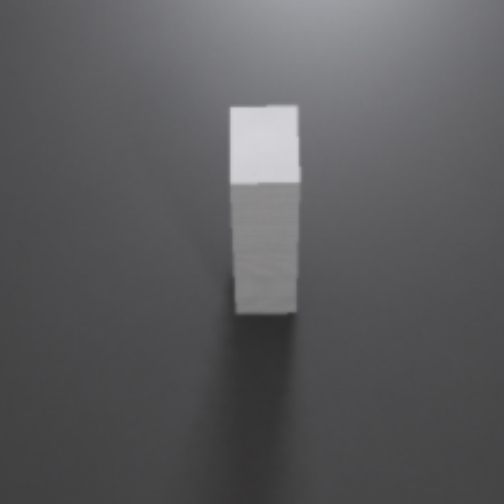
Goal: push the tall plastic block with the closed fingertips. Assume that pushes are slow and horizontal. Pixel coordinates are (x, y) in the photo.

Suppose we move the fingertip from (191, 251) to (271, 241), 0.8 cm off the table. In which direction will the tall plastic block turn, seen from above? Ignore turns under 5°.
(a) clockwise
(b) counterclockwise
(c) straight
a

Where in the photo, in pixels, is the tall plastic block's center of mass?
(264, 215)
